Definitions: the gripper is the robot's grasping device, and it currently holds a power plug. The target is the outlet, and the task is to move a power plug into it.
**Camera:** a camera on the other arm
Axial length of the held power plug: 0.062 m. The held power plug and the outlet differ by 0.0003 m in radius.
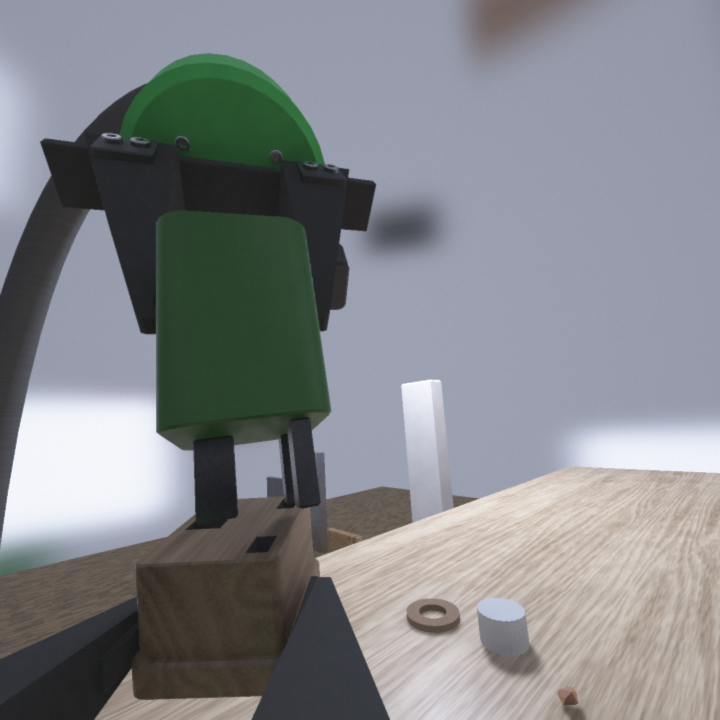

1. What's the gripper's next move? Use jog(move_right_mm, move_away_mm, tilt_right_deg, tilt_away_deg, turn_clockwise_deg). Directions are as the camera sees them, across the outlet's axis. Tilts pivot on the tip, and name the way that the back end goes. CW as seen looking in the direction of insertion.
jog(-4.0, 11.5, 0, -17, 22)

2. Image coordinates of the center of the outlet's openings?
(237, 523)

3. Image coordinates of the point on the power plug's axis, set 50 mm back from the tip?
(239, 303)

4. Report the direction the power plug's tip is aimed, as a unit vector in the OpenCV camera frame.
[0.17, 0.94, -0.29]

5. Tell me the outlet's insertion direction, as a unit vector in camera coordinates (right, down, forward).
[0.07, 1.00, -0.02]

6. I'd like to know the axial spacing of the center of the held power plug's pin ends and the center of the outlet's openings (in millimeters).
6 mm

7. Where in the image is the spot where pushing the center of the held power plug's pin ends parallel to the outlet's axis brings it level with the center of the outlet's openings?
(257, 540)

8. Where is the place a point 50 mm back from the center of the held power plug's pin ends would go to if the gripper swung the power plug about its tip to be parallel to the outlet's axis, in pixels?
(240, 280)

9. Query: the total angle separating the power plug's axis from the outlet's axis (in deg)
16.8°
